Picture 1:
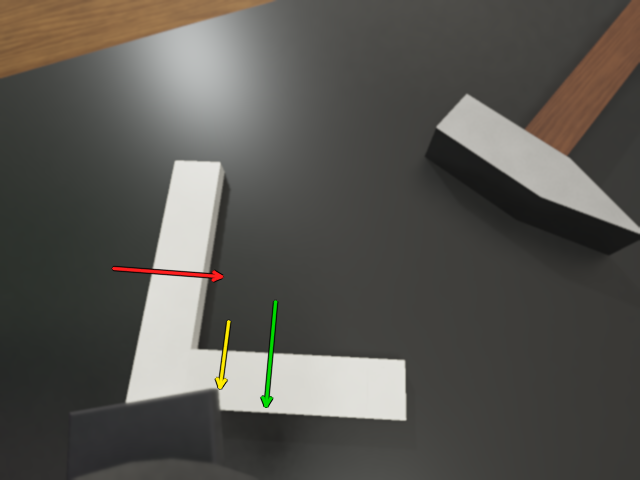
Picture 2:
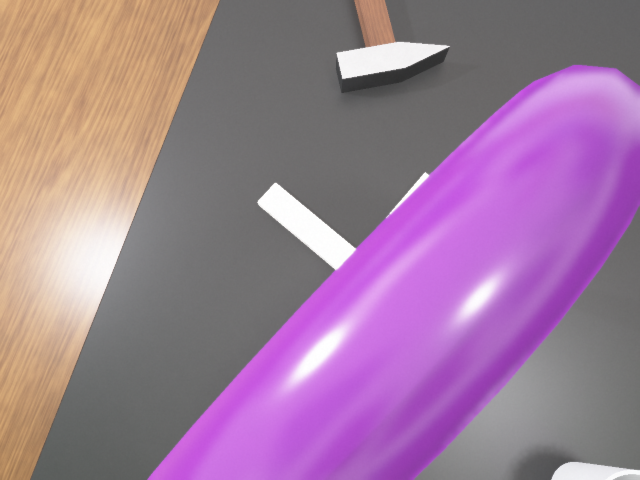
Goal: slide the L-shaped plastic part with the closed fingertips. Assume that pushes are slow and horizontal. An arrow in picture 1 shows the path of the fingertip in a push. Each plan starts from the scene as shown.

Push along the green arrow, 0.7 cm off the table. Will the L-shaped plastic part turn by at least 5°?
Yes.

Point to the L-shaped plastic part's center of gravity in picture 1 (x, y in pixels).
(228, 319)

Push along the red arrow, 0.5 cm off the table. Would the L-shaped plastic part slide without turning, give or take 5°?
No.
